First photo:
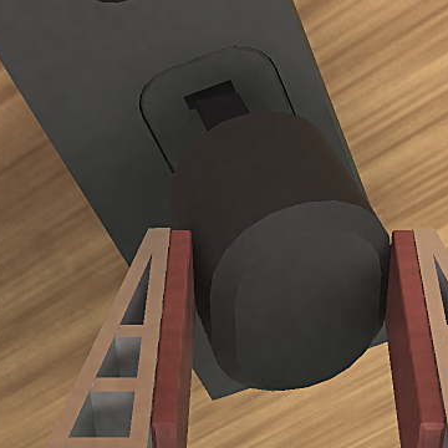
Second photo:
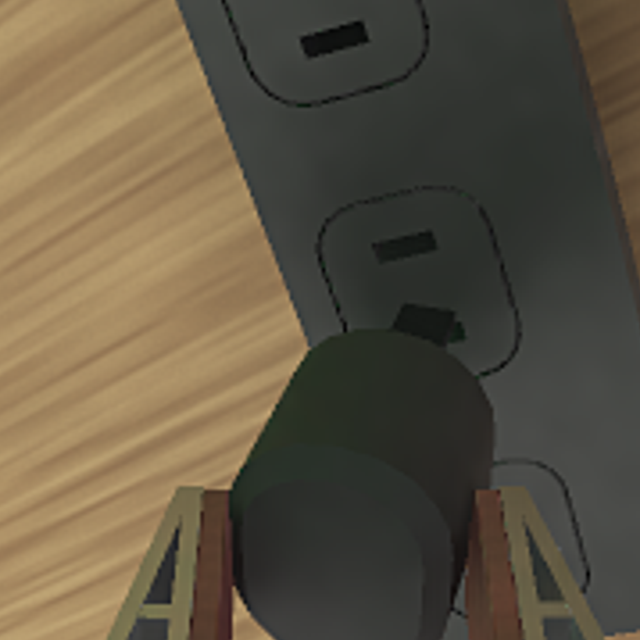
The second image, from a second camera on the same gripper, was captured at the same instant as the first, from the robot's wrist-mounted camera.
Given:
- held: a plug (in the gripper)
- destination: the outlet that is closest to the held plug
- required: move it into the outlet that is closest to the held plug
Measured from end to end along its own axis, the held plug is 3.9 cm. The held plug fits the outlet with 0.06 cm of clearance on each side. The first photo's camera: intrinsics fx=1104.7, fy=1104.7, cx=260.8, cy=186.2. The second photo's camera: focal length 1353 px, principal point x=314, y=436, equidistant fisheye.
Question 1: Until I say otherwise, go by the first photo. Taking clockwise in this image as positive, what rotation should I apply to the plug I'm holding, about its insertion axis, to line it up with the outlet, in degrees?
-19°

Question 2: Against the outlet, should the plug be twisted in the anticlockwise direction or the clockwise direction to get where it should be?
anticlockwise

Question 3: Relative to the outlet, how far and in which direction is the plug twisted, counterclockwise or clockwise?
It's twisted 19° clockwise.

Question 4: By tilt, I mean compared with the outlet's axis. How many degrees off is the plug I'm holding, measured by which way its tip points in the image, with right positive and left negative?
-10°

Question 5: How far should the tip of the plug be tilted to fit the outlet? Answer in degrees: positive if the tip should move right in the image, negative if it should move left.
+10°

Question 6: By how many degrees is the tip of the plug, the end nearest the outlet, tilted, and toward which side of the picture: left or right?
10° to the left

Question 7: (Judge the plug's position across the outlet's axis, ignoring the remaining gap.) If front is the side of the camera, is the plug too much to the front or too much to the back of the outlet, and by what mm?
Too much to the front, 4.4 mm.

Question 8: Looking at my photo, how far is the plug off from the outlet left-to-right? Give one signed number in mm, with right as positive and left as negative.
-1.2 mm

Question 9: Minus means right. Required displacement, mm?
-1.2 mm

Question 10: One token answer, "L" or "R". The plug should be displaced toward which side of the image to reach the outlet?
R

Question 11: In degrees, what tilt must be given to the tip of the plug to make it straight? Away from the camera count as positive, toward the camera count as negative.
-3°

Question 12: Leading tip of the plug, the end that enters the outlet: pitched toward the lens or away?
Away
